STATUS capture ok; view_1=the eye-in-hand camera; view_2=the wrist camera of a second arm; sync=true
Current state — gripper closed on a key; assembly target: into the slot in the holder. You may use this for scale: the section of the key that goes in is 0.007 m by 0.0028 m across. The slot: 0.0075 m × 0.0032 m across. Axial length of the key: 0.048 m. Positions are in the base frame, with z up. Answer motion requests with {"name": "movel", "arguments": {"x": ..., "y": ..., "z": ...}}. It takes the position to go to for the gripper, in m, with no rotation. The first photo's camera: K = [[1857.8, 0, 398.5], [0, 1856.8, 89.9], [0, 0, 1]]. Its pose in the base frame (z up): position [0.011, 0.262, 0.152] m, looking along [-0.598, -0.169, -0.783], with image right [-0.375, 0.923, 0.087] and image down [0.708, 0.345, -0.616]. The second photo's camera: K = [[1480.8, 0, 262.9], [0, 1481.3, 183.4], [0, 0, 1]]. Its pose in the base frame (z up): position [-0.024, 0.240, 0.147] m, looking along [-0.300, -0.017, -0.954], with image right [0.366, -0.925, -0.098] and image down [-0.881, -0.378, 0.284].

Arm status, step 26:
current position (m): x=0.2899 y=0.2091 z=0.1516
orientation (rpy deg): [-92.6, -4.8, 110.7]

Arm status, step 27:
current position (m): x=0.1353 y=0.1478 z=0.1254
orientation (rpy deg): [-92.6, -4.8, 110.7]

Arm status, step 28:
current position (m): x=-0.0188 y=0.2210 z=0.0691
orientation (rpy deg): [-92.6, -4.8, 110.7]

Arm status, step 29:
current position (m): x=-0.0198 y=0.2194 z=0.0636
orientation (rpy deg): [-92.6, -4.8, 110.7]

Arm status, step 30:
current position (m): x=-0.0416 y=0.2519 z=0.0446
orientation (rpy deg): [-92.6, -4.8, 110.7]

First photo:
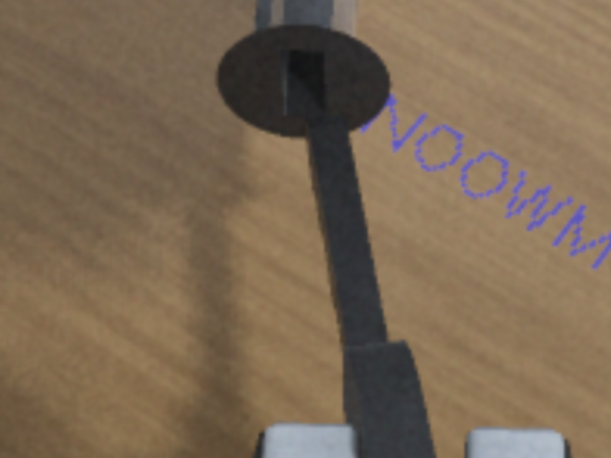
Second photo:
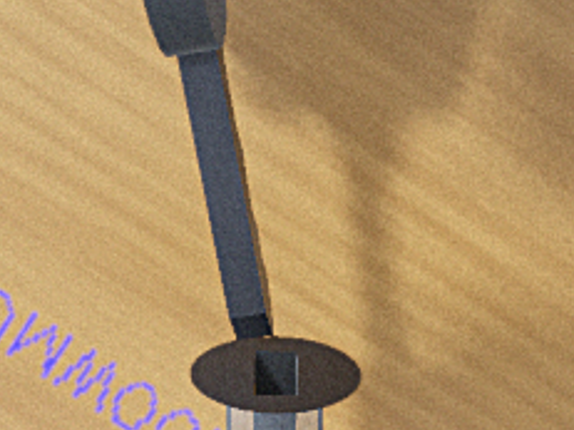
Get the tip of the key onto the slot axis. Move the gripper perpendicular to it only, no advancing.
{"name": "movel", "arguments": {"x": -0.0411, "y": 0.2503, "z": 0.0462}}

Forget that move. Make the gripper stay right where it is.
{"name": "movel", "arguments": {"x": -0.0416, "y": 0.2519, "z": 0.0446}}
